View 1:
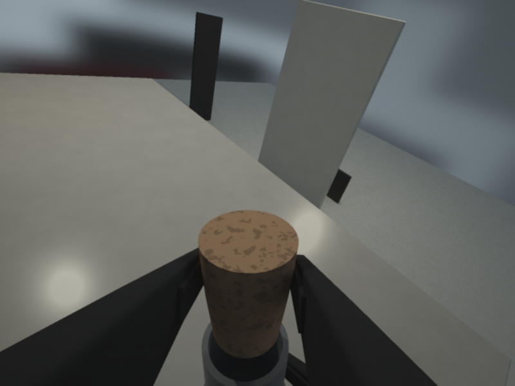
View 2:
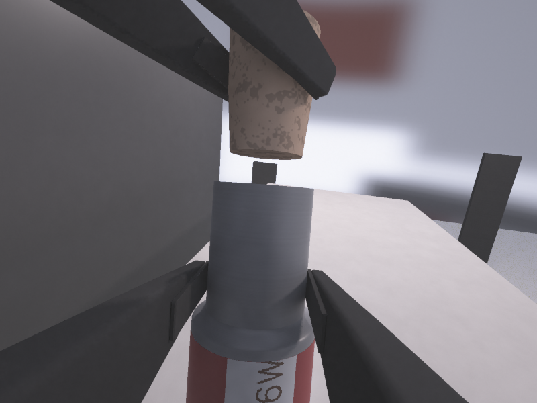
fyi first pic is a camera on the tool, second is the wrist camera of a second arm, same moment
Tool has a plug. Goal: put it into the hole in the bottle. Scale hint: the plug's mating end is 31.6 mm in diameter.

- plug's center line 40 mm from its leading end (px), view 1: [248, 249]
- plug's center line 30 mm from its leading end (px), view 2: [272, 75]
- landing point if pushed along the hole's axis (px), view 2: [263, 185]
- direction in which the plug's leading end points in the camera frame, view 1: [-0.04, 0.89, 0.46]
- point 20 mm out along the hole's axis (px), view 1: [246, 309]
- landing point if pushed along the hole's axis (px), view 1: [246, 341]
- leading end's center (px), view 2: [266, 155]
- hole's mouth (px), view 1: [245, 340]
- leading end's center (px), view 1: [246, 324]
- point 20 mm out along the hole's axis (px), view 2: [268, 132]
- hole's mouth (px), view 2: [264, 185]
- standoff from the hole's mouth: 11 mm
